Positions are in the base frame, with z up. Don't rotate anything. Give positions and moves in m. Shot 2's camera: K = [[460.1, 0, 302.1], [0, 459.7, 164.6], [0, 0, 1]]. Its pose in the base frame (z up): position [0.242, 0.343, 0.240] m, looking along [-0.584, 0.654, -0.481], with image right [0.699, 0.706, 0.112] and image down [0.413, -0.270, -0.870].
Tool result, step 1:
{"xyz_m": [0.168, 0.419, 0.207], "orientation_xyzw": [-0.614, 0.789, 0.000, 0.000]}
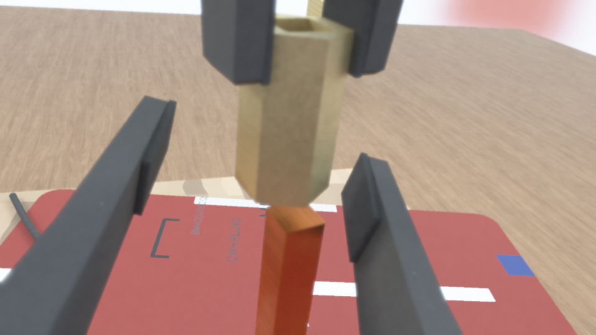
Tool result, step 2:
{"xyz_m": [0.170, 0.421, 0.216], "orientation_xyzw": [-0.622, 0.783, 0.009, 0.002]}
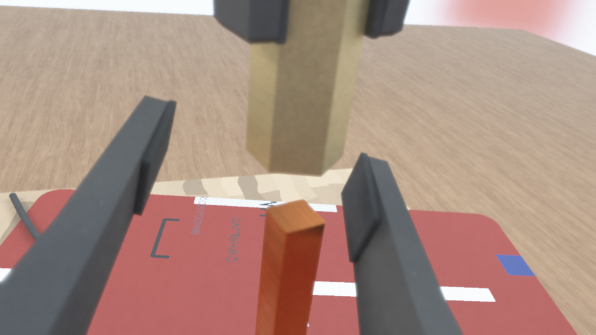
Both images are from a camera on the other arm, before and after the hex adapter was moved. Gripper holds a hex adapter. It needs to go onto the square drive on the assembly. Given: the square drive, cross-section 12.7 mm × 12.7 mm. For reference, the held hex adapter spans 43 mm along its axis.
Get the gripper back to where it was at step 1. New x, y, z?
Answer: [0.168, 0.419, 0.207]
